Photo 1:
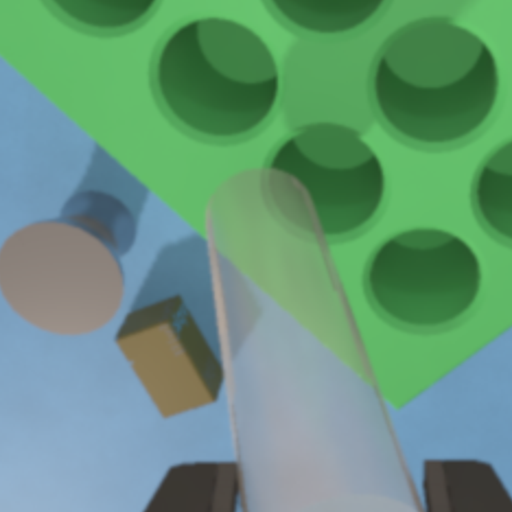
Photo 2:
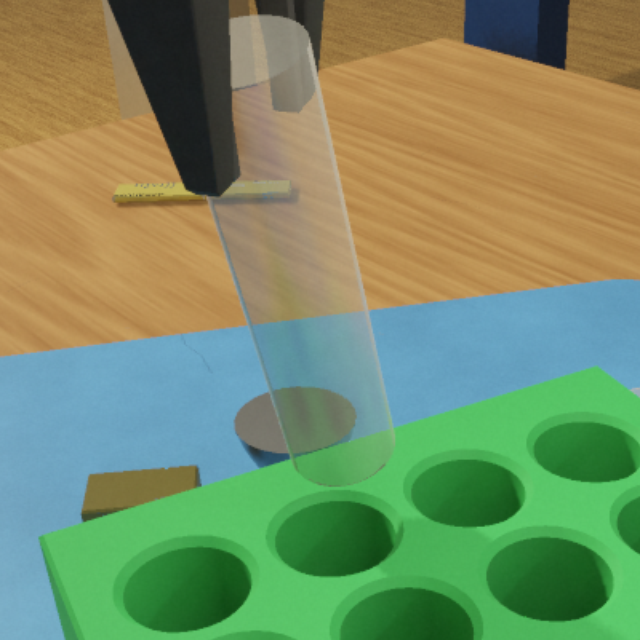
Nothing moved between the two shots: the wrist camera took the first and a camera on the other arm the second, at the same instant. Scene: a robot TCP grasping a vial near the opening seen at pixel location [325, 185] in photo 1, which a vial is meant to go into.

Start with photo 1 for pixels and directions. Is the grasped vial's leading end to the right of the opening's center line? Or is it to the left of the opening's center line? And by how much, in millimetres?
10.9 mm left
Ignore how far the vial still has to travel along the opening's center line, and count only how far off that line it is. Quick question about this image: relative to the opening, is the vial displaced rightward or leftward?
It's displaced leftward.
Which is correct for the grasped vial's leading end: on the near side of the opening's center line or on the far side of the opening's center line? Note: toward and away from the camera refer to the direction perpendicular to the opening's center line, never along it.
far side
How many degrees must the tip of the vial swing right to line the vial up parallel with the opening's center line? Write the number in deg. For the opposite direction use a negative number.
15
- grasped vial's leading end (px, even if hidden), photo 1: (259, 215)
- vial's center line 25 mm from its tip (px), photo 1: (276, 283)
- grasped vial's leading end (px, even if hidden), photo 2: (343, 449)
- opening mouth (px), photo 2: (334, 531)
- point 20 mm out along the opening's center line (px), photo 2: (328, 446)
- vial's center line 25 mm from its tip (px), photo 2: (319, 357)
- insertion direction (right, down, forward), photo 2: [0.02, 0.83, 0.55]
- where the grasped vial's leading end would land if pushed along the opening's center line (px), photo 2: (346, 494)
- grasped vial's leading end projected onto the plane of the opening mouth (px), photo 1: (267, 192)
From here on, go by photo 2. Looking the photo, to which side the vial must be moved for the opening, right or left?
Left
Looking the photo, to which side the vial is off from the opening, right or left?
Right
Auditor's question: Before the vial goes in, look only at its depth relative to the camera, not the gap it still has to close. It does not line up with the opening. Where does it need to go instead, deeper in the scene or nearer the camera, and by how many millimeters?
Nearer the camera, 11.7 mm
